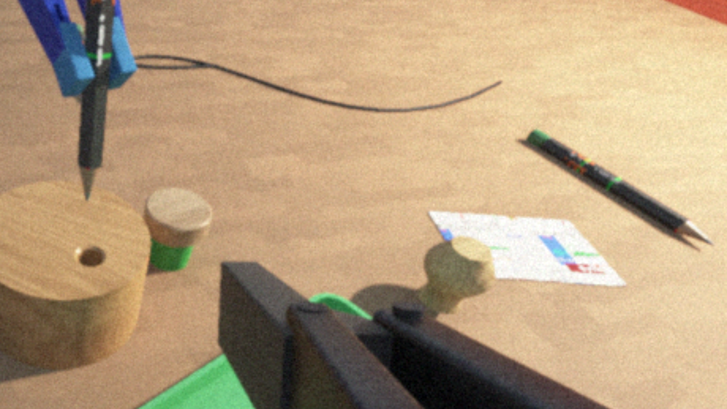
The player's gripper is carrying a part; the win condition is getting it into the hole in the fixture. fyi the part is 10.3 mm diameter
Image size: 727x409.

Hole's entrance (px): (90, 255)
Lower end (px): (87, 200)
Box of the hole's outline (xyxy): [77, 246, 103, 264]
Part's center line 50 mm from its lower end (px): (95, 80)
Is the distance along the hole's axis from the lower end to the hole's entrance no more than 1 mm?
No
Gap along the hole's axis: 24 mm
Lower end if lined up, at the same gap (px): (94, 210)
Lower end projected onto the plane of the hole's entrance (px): (83, 245)
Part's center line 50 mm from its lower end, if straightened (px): (97, 85)
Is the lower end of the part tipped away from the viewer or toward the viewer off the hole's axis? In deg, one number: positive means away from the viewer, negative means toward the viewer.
-4
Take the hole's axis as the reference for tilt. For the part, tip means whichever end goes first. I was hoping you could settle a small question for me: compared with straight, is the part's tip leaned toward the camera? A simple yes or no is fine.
Yes
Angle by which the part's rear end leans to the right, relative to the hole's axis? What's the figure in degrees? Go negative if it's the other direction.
-1
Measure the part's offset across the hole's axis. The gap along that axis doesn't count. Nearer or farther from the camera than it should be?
farther
